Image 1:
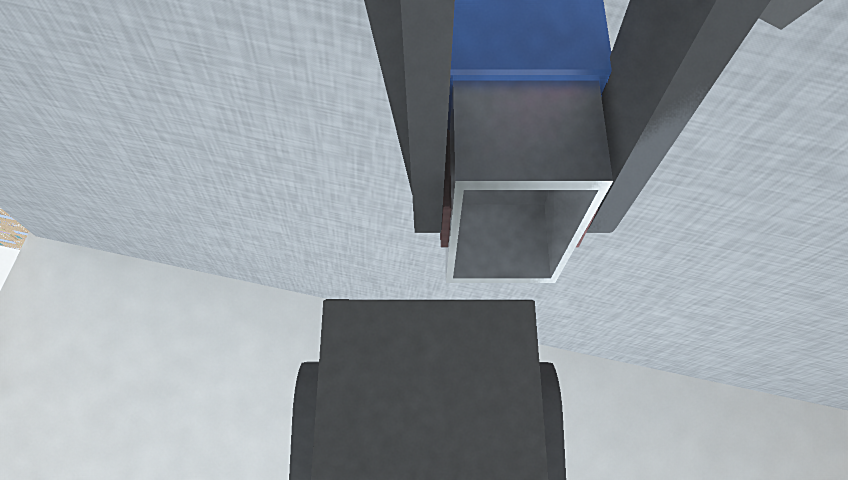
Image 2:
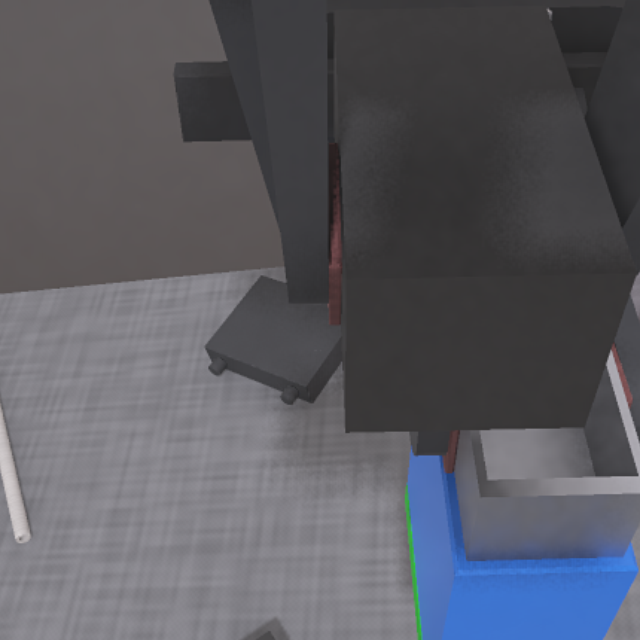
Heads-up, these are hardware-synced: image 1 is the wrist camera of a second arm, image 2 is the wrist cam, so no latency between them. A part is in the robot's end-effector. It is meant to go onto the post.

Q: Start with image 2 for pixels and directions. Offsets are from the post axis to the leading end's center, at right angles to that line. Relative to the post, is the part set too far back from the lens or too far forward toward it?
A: Too far forward toward the lens, 4.3 mm.

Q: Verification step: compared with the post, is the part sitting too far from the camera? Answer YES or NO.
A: NO

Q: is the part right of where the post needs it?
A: no
